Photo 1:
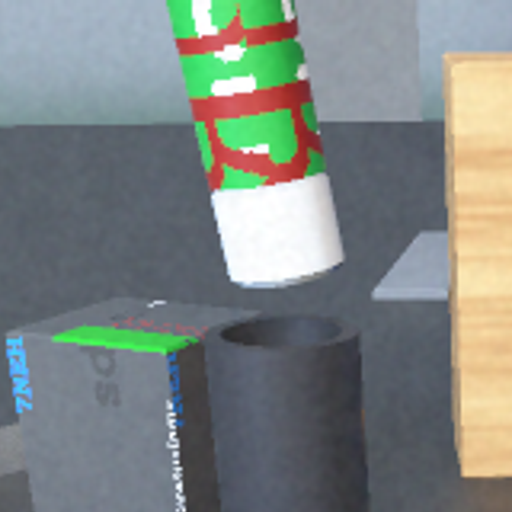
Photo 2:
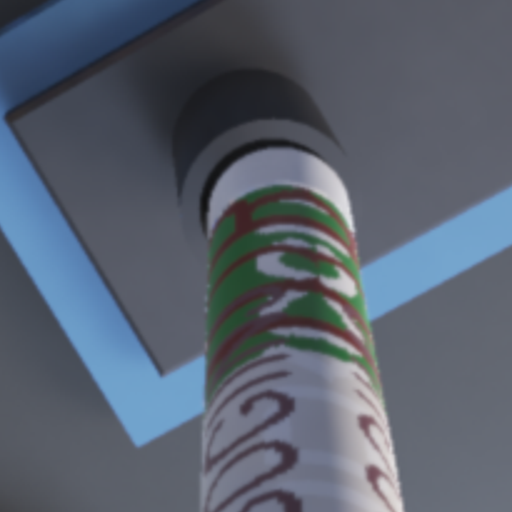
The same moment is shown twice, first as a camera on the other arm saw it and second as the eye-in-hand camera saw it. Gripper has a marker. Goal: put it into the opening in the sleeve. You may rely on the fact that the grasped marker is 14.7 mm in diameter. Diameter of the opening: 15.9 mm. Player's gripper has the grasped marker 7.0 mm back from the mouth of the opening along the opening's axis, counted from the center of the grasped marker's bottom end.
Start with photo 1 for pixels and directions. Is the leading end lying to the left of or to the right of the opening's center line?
Right
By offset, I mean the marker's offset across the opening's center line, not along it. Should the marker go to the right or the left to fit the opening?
It should go to the left.
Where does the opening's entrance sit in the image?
[281, 332]
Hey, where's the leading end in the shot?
[289, 275]
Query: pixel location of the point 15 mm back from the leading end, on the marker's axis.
[262, 151]
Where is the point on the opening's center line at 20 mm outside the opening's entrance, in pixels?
[268, 168]
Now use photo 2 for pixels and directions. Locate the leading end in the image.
[278, 210]
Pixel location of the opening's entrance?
[271, 208]
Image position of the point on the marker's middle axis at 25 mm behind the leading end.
[285, 308]
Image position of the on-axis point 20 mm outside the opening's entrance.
[287, 257]
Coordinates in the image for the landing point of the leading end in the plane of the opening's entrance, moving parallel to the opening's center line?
[273, 195]
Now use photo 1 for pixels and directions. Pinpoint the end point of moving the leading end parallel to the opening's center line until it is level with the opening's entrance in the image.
[293, 331]
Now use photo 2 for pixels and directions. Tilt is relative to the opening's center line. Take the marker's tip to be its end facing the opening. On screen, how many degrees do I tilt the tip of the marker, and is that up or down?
7°, down
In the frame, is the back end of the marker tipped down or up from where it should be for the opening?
down
